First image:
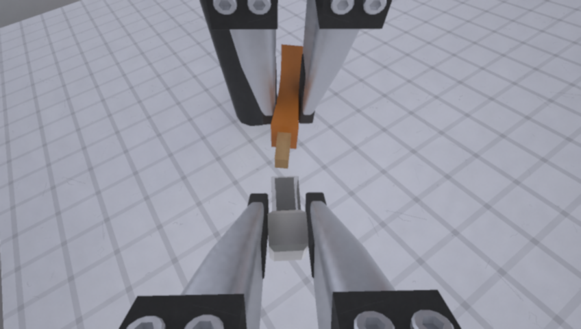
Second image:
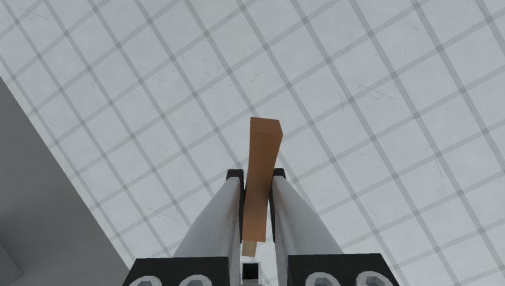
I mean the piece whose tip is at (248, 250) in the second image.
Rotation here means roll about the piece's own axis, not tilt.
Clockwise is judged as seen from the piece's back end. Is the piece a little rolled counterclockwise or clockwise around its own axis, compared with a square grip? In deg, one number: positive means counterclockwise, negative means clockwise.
-0.2

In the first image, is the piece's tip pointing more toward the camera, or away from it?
toward
